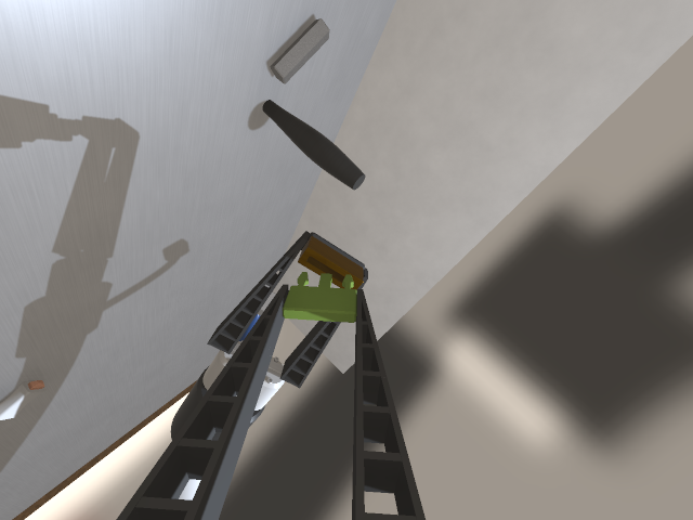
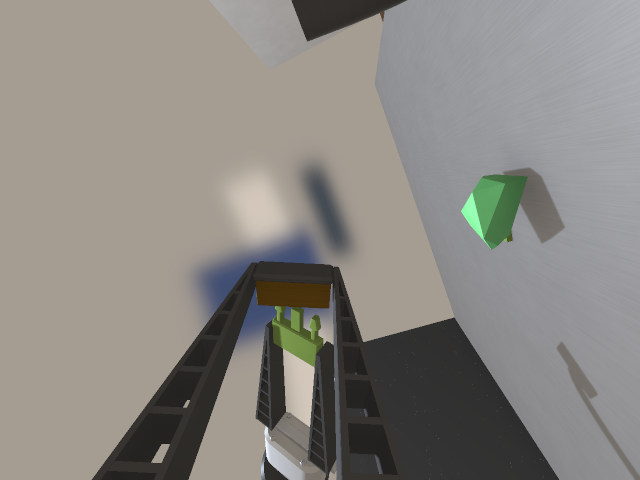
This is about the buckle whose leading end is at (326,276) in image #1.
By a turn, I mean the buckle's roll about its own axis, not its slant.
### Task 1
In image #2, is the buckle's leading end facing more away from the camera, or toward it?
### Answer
Toward
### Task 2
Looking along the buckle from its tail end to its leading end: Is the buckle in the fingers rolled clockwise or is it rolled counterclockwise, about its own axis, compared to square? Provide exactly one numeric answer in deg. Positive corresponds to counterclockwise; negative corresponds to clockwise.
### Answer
0
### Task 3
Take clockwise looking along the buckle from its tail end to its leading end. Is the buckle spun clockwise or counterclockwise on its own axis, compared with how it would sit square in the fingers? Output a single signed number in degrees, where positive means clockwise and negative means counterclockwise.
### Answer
0
